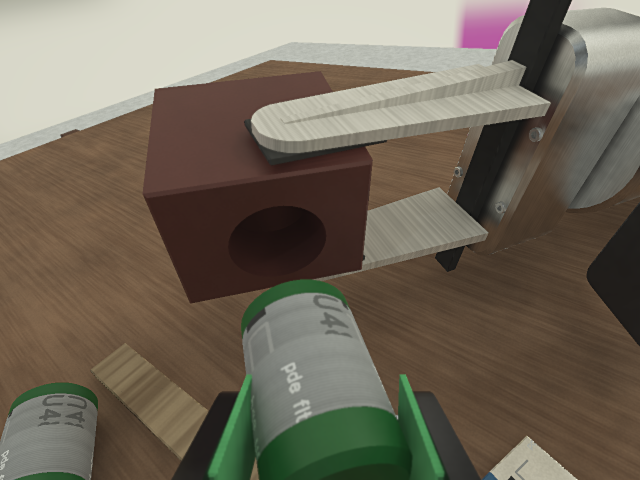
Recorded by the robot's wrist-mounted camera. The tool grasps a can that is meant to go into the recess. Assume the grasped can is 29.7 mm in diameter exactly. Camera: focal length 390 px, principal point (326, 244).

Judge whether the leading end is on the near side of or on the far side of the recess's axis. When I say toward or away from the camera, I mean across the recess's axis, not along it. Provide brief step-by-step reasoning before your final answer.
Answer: Leading end at (294, 315), recess at (278, 244)
Gap along the axis ≈ 24.7 mm
Pushed straight in, it lands at (279, 252)
Its miss has a component of 8.1 px to the far side
Scale that way ≈ 2.18 px/mm
Offset = 8.1 / 2.18 = 3.7 mm
So: far side

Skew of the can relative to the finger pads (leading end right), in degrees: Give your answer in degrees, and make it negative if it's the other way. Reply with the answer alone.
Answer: -15

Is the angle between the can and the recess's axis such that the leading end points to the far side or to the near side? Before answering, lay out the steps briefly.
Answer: If it were straight, the can would be seen about 56° from end-on
It's seen about 48° from end-on
Its rear end leans 56 - 48 = 8° to the near side, so its leading end points to the far side
So: far side

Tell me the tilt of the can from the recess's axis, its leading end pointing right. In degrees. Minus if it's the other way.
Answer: -1

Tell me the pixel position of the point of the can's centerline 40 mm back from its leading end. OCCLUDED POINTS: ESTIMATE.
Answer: (333, 461)

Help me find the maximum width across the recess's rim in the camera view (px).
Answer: 99 px

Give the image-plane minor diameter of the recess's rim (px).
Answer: 69 px

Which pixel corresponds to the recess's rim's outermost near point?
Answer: (270, 207)

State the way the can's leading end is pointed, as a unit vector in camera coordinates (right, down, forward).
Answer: [-0.26, -0.58, 0.77]

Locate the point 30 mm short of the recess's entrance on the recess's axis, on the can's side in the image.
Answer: (297, 324)

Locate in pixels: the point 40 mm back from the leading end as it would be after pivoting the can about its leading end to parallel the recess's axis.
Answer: (331, 473)

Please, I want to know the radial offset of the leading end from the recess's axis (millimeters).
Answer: 3.7 mm
